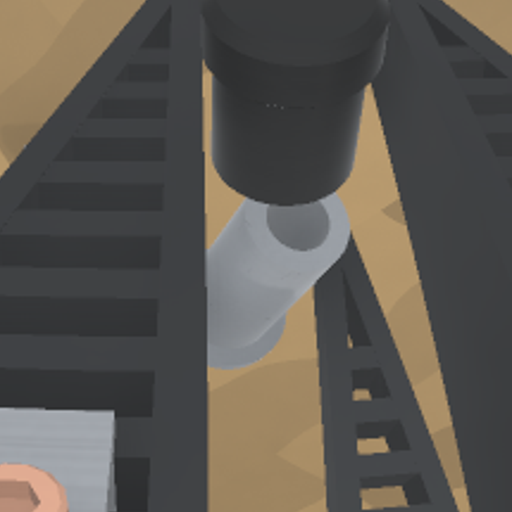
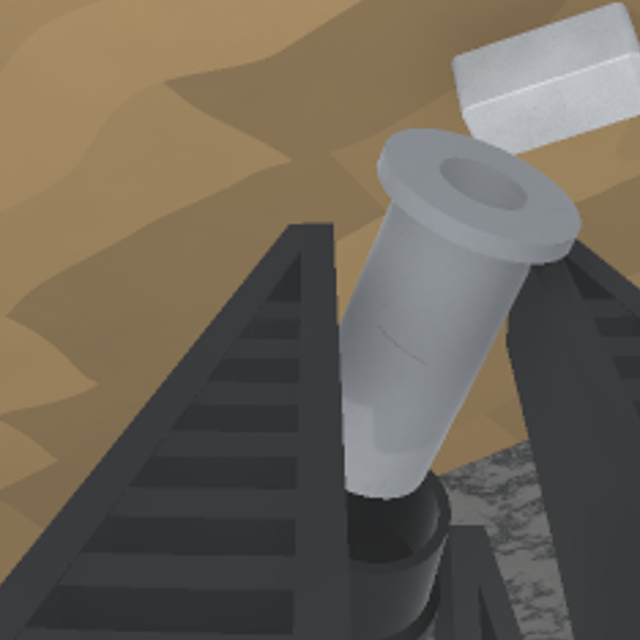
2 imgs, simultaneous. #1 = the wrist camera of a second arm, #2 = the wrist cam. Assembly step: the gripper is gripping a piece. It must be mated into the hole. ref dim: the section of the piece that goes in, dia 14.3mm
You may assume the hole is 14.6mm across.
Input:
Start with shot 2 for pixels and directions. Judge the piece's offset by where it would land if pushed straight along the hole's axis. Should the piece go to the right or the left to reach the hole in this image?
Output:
The right
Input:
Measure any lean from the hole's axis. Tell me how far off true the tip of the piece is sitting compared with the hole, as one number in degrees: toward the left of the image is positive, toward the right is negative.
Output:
13°
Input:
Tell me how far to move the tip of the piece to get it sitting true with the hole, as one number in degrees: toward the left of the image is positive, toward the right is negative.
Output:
-13°
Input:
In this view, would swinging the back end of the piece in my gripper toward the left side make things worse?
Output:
No
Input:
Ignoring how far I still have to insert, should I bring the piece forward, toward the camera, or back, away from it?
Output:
I should bring it back.
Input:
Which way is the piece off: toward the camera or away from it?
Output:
Toward the camera, 1.3 mm.
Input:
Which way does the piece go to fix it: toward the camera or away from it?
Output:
Away from the camera, 1.3 mm.
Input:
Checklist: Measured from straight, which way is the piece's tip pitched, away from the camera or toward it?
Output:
The tip is pitched 17° toward the camera.
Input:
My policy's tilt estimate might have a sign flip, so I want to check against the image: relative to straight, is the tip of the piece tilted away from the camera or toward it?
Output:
The tip is tilted toward the camera.
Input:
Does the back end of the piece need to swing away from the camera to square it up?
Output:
No
